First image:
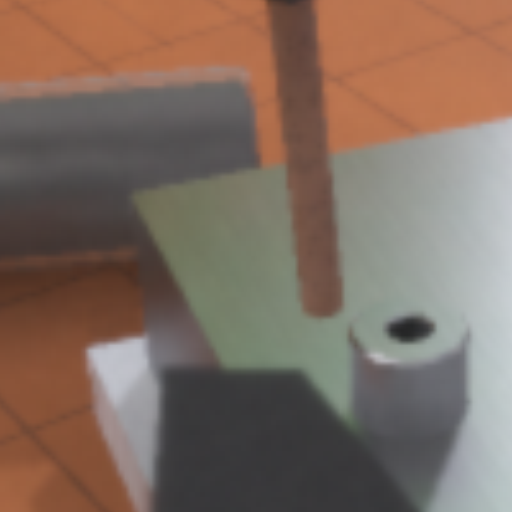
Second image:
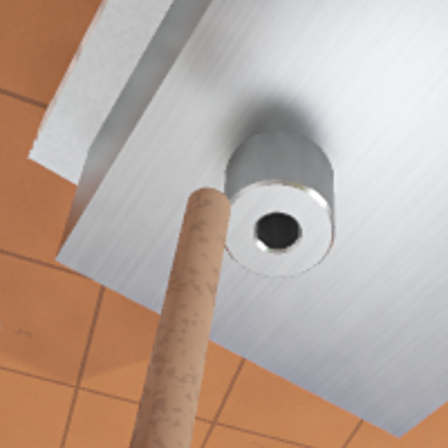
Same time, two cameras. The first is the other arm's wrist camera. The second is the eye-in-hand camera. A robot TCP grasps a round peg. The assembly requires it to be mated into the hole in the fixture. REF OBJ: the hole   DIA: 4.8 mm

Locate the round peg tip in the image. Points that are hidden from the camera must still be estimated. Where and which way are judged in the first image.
(323, 308)
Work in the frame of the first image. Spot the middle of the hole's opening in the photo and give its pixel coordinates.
(409, 327)
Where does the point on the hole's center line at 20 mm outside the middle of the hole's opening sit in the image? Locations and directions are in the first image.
(406, 160)
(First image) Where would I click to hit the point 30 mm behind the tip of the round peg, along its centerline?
(295, 45)
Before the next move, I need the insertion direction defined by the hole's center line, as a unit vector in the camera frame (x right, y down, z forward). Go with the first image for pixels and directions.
[0.02, 0.81, 0.59]
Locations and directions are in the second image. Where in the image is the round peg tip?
(209, 205)
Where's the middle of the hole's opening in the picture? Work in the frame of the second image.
(277, 233)
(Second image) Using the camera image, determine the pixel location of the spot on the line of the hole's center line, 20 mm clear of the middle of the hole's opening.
(272, 361)
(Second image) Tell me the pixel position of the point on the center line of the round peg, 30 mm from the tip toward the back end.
(165, 420)
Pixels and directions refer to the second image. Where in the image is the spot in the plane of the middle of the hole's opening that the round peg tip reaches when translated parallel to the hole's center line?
(212, 182)
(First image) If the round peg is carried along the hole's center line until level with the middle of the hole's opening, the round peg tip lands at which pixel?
(324, 340)
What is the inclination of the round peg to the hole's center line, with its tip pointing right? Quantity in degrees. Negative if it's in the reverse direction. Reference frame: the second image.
+2
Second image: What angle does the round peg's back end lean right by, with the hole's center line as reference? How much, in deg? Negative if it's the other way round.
-2
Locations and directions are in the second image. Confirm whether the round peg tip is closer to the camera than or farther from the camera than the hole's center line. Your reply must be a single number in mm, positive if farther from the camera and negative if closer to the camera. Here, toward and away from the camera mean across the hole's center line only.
-5.4
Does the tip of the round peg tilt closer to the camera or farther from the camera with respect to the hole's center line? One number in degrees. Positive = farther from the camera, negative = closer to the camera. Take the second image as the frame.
+2
